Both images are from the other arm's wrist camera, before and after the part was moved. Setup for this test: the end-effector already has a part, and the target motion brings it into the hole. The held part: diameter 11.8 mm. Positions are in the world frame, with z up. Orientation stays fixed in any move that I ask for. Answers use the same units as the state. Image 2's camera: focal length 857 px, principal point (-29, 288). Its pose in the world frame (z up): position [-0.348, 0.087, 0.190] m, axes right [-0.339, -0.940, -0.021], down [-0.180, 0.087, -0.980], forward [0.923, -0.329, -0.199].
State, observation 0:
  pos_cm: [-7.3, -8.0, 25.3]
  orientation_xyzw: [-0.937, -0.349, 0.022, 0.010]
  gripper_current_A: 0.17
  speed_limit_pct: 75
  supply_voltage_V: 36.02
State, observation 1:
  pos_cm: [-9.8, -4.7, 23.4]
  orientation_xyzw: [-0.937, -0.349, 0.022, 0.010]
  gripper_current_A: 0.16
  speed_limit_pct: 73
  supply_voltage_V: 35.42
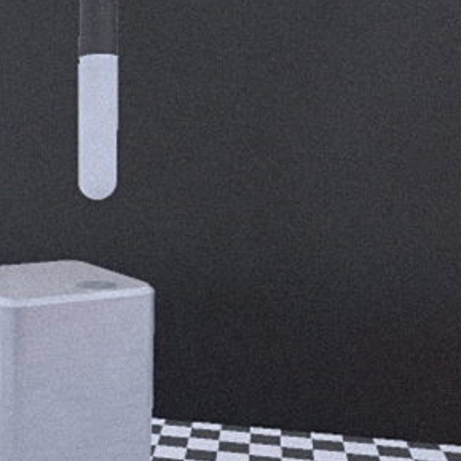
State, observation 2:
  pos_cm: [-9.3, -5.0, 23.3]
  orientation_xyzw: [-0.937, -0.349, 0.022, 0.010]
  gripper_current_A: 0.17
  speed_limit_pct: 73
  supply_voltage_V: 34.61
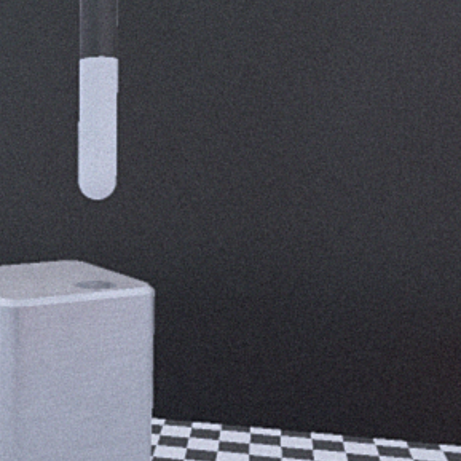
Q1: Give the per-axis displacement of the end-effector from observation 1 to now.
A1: [0.5, -0.3, -0.1]
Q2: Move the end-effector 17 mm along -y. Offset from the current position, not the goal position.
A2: [0.0, -1.7, 0.0]
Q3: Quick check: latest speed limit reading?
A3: 73%
